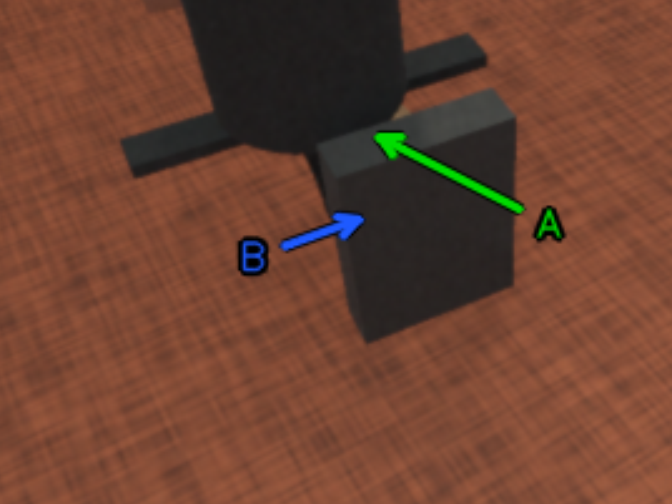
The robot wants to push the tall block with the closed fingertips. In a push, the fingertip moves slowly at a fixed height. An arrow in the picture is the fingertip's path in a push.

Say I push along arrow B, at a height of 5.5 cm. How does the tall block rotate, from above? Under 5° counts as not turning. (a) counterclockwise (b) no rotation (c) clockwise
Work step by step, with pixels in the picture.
The push goes from (284, 245) to (359, 219).
In the picture, it goes mostly right.
The center of mass is at (425, 223). Projected to the push's height, it's at (423, 195).
The push's line passes through the center of mass.
Pushing right, through the center of mass, slides it with almost no turn.
Answer: b
